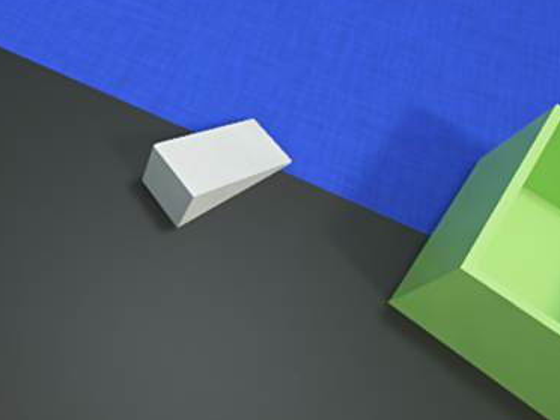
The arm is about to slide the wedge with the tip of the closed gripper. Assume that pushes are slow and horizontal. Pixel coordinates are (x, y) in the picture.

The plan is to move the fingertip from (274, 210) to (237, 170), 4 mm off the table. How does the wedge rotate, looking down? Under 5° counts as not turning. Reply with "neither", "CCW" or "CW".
CCW
